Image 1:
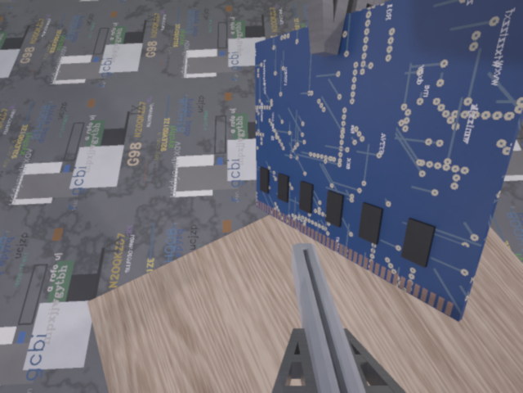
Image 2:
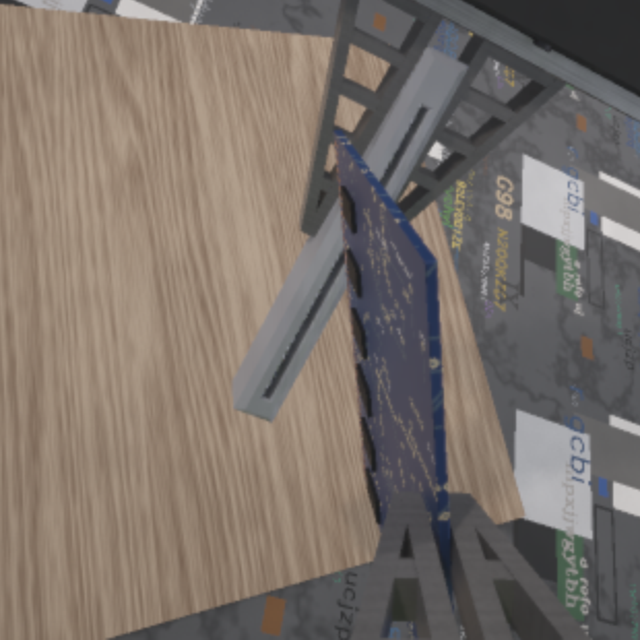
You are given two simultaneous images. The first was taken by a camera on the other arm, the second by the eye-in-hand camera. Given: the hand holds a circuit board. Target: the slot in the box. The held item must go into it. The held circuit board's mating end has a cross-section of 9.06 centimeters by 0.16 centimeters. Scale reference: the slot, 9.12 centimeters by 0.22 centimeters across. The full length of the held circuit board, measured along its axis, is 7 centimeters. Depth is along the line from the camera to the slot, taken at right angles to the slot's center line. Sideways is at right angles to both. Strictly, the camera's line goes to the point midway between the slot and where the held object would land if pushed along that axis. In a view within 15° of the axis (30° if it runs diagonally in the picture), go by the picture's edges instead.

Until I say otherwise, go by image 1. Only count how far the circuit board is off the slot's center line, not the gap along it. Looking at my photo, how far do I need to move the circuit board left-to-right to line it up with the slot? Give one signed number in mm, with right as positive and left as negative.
+0.9 mm
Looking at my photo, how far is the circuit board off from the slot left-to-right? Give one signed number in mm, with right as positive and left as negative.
-0.9 mm
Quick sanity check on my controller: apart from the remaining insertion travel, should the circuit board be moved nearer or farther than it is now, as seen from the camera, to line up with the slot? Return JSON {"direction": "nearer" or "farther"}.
{"direction": "nearer"}
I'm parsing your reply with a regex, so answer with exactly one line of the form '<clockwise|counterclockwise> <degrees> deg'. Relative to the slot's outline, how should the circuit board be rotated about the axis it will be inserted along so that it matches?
clockwise 33 deg
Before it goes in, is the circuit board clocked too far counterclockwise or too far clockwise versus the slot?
counterclockwise
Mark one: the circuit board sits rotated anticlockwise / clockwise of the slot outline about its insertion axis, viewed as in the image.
anticlockwise
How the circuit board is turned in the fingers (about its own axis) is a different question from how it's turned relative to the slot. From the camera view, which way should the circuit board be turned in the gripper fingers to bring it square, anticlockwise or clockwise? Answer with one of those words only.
clockwise
